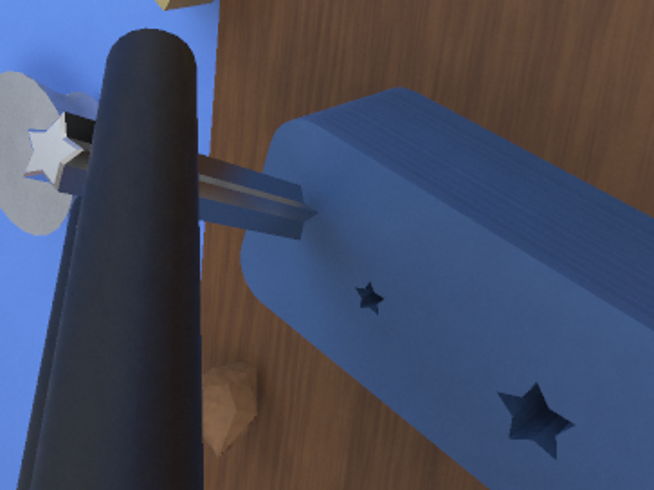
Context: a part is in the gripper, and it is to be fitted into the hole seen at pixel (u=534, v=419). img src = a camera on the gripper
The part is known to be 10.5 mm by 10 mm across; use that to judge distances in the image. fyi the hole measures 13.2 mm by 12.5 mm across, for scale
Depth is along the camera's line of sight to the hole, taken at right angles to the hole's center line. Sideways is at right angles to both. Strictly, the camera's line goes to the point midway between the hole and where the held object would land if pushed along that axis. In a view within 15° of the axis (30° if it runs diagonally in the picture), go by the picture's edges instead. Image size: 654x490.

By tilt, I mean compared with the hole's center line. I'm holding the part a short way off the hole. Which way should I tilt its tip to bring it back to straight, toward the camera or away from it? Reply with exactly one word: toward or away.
toward
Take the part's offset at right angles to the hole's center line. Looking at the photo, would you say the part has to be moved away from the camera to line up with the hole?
No
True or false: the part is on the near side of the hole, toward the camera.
False
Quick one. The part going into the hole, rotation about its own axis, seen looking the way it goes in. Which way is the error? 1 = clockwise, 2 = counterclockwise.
1
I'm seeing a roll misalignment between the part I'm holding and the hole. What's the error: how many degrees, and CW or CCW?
4° CW
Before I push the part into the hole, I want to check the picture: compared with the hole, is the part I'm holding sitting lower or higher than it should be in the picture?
higher
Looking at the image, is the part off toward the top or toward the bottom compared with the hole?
It's off toward the top of the image.
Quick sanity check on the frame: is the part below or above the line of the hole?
Above
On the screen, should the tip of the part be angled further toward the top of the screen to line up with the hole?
Yes
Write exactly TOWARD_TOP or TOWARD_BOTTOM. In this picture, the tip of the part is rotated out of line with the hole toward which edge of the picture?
TOWARD_BOTTOM
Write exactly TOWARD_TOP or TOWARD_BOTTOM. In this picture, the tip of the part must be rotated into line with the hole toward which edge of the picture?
TOWARD_TOP
